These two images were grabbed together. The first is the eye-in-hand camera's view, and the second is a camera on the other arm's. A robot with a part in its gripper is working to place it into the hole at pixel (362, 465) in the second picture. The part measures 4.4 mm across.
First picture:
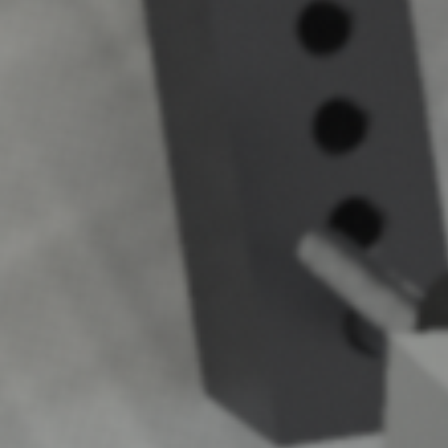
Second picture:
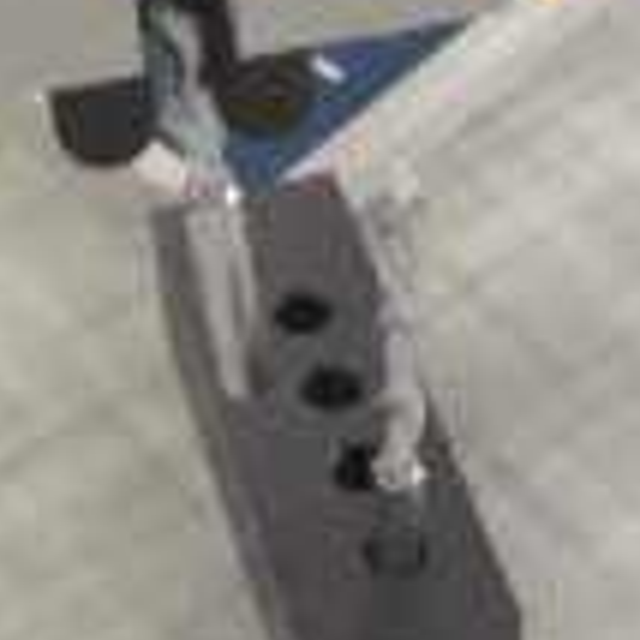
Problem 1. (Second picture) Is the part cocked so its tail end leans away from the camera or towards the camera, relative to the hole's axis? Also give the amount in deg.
7 degrees towards

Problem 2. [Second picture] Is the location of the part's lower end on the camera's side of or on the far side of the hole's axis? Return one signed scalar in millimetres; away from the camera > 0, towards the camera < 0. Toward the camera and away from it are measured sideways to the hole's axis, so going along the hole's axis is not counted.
-0.8

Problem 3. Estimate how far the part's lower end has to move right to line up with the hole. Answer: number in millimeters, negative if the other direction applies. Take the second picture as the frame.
10.6

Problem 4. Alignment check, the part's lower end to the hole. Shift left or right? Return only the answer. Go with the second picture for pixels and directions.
Right

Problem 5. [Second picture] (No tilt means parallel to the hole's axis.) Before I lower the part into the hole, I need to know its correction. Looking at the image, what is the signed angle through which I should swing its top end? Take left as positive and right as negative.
-4°

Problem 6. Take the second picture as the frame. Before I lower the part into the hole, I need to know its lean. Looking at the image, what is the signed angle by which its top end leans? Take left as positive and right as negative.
4°
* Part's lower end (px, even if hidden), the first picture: (322, 249)
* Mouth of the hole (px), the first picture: (358, 226)
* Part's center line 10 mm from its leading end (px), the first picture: (365, 283)
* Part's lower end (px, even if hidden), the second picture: (248, 382)
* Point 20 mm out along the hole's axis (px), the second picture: (362, 333)
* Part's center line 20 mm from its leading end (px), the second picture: (222, 256)
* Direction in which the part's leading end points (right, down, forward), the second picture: [0.08, 0.46, 0.89]
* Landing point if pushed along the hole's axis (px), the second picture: (255, 476)
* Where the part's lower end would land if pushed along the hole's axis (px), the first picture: (257, 224)

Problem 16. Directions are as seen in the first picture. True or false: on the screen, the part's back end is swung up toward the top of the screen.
False
